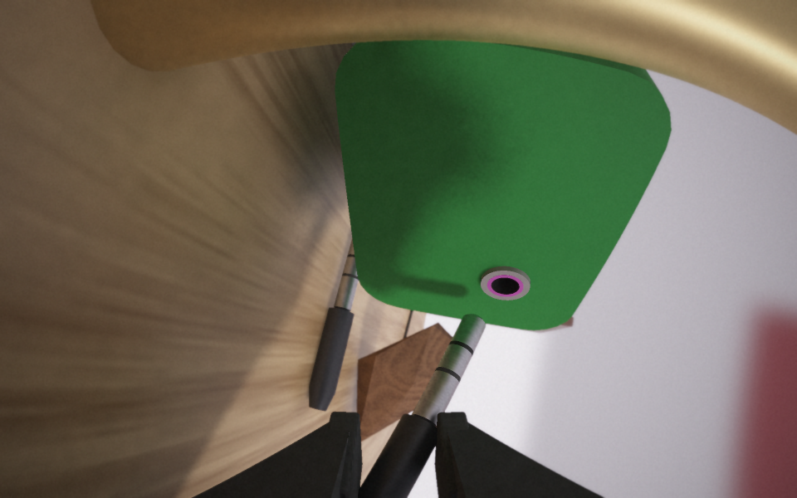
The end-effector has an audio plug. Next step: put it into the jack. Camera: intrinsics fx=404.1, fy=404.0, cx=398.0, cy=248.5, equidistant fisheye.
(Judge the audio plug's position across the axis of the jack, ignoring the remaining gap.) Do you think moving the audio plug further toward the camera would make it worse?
No
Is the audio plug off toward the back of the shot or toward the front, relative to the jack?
Toward the back
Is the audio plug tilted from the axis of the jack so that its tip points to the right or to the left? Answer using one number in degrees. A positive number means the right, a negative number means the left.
15
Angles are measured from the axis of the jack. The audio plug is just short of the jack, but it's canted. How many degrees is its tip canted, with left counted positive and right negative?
-15°
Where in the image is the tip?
(475, 319)
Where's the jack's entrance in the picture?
(505, 286)
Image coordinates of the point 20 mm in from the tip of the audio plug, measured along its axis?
(441, 387)
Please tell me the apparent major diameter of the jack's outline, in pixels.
28
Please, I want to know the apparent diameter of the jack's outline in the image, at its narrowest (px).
17
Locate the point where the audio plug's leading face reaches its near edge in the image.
(476, 314)
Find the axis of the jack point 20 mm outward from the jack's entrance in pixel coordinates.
(498, 359)
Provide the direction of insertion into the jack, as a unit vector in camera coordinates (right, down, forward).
[0.22, -0.75, 0.62]
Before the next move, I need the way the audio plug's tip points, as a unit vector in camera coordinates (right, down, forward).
[0.47, -0.69, 0.55]
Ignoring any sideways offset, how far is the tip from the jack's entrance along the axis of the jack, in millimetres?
6 mm
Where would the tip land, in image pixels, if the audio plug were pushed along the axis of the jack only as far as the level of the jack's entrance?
(478, 298)
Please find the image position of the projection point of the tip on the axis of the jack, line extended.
(503, 308)
